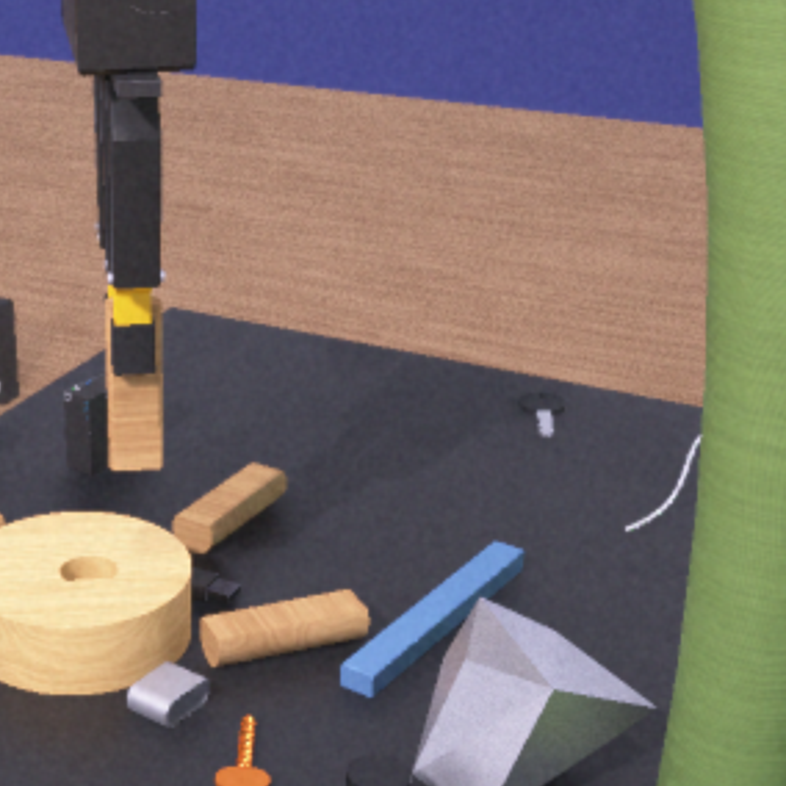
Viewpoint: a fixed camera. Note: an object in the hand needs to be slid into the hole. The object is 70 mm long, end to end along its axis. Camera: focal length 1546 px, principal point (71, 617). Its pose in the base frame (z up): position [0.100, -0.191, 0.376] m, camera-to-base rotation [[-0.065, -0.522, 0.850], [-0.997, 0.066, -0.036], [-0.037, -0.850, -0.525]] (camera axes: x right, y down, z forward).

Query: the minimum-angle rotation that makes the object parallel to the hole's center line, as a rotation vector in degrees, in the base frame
[0, -5, 0]
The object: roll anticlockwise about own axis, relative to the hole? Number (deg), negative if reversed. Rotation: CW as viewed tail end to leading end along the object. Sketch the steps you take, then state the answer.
Across its leading end, its midline runs from (109, 465) to (163, 462)
Matched to the hole, that would run from (109, 465) to (163, 462)
So it's rolled about 0°
Answer: 0
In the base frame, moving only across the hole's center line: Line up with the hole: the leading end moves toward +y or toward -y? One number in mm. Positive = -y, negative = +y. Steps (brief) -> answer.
Move to the right ≈ -21.9 mm, along [-0.07, -1.00, 0.00]
Move further from the camera ≈ -0.7 mm, along [1.00, -0.07, 0.00]
y: -21.9 × -1.0 + -0.7 × -0.07 = 21.9 mm
Answer: -21.9
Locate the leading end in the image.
(136, 464)
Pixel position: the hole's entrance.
(88, 570)
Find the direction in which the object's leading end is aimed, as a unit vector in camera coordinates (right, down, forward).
[0.04, 0.89, 0.45]
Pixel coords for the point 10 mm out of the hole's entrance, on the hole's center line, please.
(88, 550)
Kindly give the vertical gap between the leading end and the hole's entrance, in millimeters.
50.9
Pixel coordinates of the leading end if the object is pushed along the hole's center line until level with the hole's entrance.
(138, 568)
